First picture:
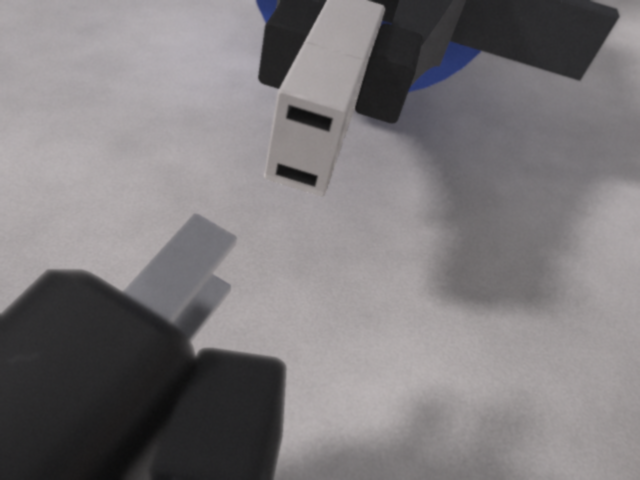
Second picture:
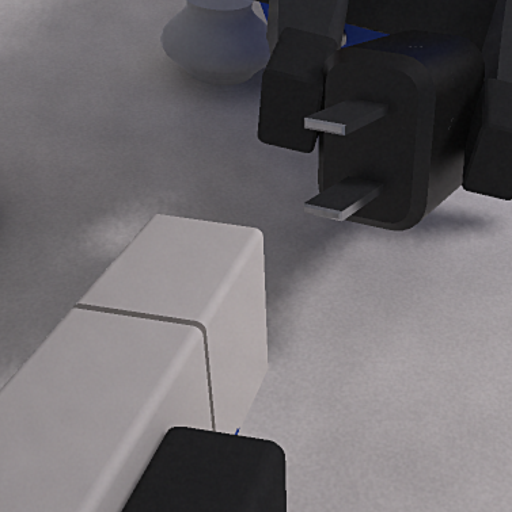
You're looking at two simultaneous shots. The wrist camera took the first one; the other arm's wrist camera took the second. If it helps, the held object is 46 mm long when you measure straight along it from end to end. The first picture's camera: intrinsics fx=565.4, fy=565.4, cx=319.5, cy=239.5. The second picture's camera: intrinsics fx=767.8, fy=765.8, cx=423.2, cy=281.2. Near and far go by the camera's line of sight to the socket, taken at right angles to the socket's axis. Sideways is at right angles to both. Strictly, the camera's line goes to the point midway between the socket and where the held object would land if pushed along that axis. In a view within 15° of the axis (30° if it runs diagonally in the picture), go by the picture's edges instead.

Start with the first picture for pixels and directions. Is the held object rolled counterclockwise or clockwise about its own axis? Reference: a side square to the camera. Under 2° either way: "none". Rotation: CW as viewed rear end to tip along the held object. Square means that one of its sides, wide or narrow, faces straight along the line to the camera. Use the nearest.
counterclockwise
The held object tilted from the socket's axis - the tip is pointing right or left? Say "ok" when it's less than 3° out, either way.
right
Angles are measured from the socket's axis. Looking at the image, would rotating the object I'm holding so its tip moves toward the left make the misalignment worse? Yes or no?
No
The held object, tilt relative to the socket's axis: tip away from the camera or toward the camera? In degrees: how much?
10° toward
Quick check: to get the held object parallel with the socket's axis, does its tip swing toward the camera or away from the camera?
away
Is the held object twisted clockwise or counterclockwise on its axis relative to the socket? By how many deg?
2° clockwise
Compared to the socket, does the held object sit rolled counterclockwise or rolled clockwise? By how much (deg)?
2° clockwise
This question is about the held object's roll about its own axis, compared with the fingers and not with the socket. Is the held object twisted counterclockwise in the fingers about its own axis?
no
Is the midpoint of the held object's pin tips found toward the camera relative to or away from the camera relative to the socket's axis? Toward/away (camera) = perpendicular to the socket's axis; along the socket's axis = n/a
toward
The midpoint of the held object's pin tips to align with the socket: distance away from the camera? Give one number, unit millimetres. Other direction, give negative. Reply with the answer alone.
1.1
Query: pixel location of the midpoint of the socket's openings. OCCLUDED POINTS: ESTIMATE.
(302, 148)
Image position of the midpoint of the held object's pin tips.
(215, 253)
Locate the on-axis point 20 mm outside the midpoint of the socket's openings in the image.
(269, 226)
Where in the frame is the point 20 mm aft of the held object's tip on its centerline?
(115, 373)
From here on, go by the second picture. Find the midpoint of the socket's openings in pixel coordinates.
(214, 296)
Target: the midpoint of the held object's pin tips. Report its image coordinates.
(322, 171)
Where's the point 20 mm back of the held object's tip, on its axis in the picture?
(379, 139)
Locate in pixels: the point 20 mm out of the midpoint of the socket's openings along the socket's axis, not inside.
(267, 211)
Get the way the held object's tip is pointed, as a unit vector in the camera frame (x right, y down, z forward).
[-0.35, 0.38, -0.85]
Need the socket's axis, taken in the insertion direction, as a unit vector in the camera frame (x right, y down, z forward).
[-0.13, 0.55, -0.83]
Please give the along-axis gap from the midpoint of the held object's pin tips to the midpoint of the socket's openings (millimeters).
29.7
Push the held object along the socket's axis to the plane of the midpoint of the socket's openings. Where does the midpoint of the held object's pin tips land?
(257, 287)
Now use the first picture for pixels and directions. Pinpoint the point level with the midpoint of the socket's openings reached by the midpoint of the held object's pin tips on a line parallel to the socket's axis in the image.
(276, 130)
